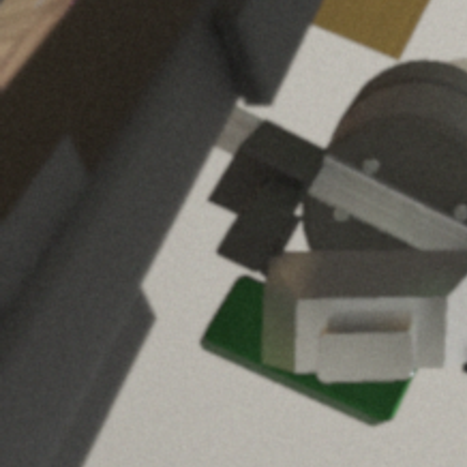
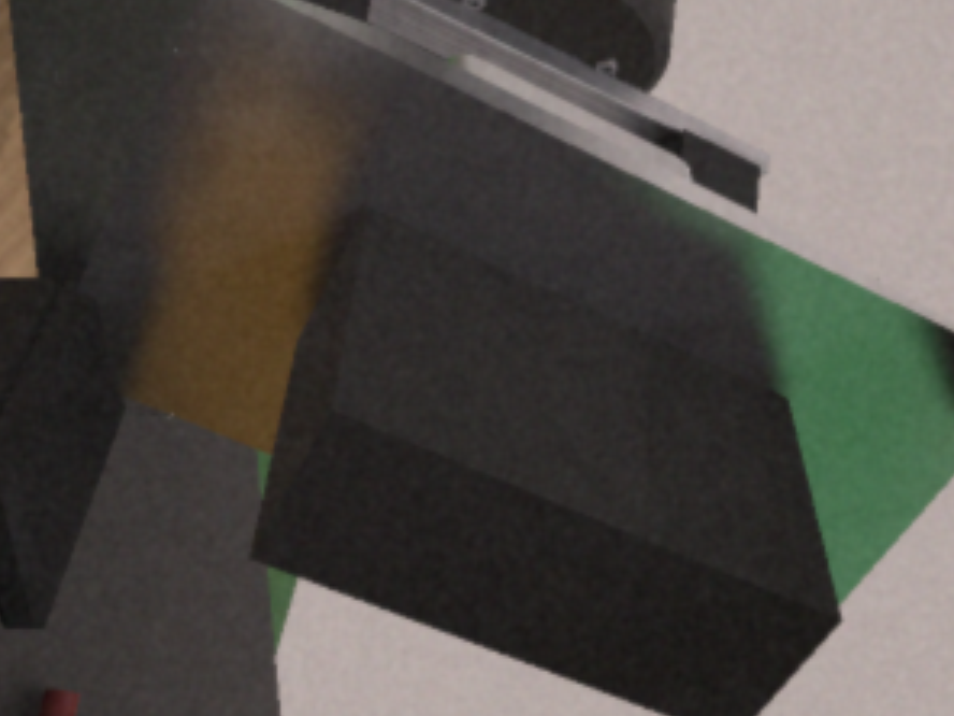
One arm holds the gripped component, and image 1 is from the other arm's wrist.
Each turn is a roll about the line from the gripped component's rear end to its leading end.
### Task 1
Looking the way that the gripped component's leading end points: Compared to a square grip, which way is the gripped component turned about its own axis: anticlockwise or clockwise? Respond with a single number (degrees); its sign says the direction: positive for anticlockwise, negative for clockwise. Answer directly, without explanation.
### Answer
-28
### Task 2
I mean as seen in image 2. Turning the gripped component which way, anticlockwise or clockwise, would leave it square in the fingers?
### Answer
Anticlockwise
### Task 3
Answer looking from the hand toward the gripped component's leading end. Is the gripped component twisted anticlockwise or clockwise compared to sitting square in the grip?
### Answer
Clockwise
